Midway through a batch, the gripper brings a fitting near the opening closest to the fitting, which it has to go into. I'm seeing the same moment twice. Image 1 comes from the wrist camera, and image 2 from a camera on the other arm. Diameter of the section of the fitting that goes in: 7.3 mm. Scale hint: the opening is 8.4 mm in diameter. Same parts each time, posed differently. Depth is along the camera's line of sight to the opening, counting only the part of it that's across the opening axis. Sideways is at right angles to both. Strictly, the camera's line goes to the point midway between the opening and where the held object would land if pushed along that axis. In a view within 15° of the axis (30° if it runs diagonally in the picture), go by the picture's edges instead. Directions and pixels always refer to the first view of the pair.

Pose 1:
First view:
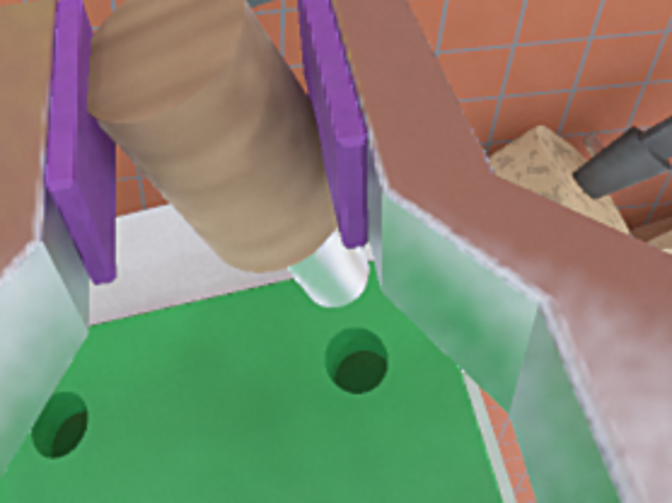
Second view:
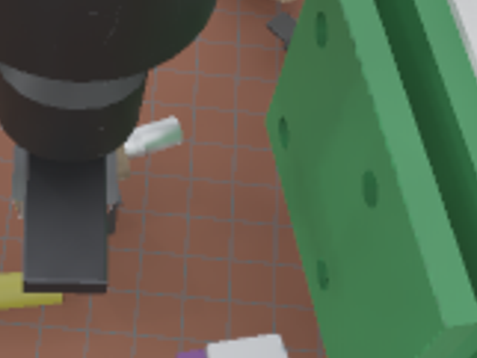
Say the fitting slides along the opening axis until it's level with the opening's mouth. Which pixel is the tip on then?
[378, 384]
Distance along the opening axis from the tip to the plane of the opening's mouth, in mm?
28.5 mm

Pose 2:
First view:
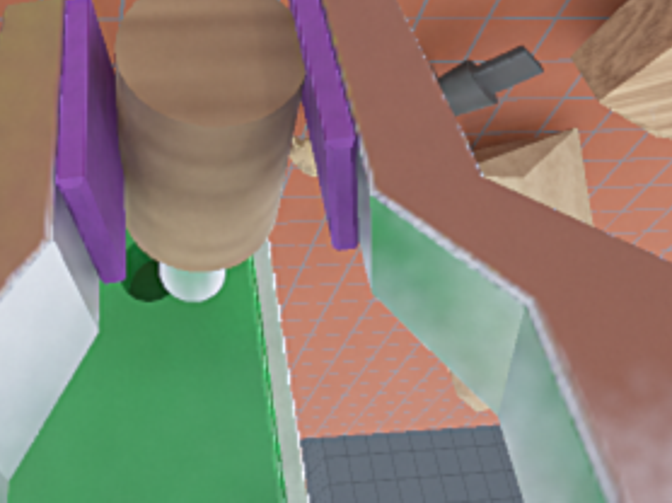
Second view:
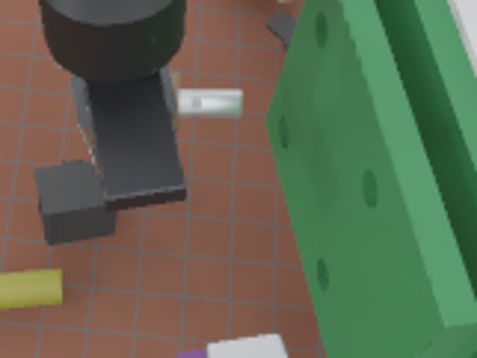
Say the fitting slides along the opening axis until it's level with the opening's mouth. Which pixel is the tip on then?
[204, 306]
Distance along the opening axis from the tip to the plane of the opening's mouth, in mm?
11.3 mm

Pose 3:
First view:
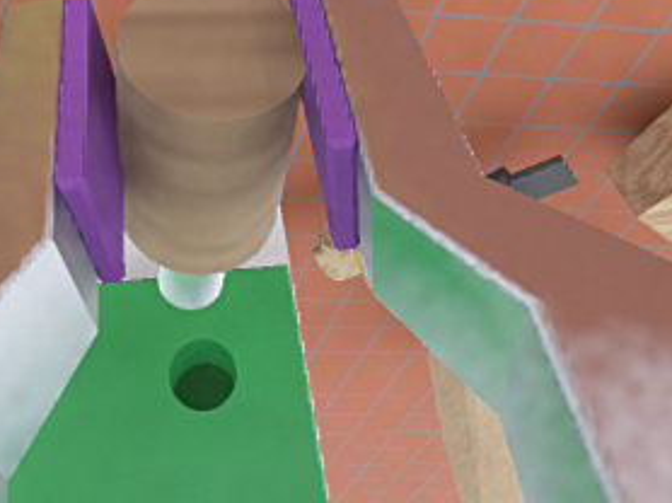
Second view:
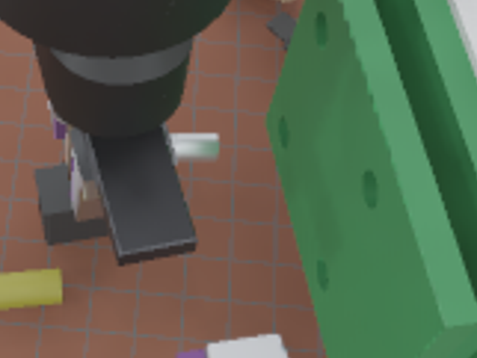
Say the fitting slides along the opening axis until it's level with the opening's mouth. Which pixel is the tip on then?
[199, 346]
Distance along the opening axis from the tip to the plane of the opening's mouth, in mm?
17.8 mm
